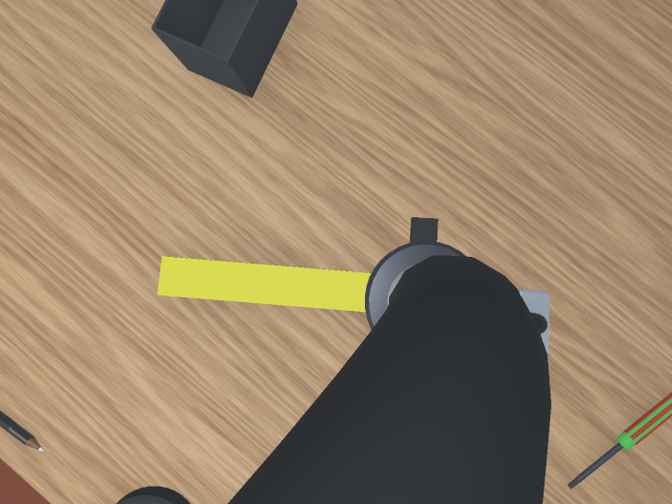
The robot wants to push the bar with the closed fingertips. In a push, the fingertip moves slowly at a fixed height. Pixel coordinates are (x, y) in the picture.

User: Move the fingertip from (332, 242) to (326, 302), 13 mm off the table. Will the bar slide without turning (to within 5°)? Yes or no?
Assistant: No
